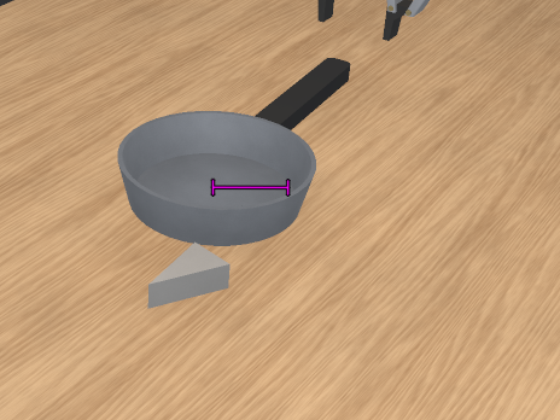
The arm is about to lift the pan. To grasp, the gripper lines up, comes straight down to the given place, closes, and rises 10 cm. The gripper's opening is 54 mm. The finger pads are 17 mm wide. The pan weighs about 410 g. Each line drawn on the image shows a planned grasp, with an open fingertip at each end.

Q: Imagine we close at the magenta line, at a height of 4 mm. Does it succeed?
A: No.
